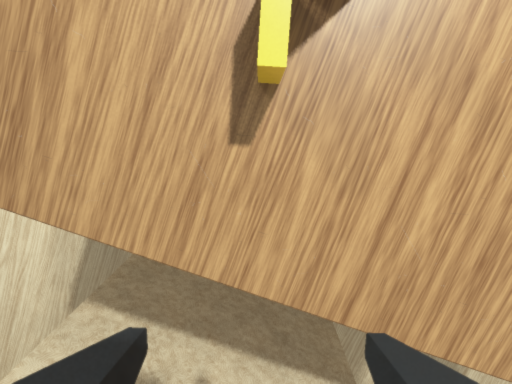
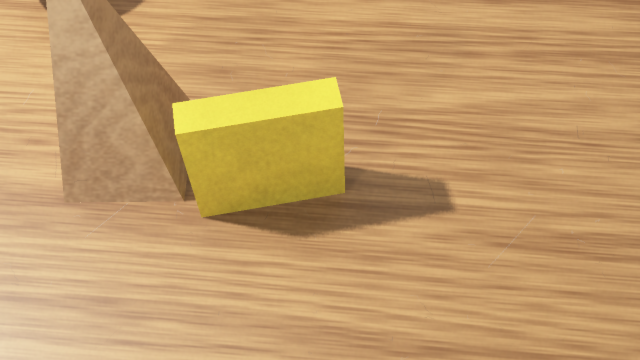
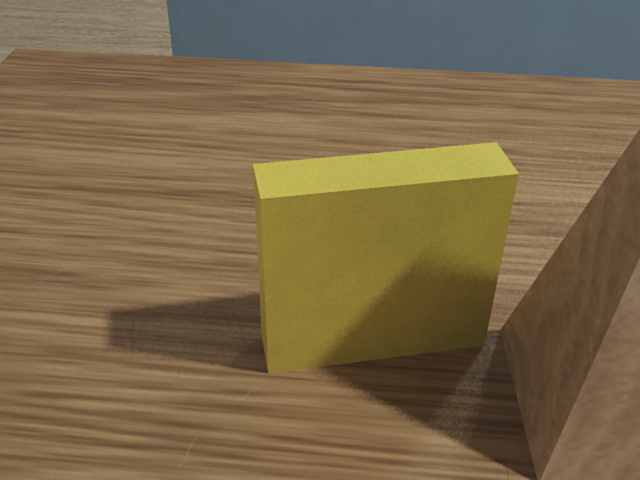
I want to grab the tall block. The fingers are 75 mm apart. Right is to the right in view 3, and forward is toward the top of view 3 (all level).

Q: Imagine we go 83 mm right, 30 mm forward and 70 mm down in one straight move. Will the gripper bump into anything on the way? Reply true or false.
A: false
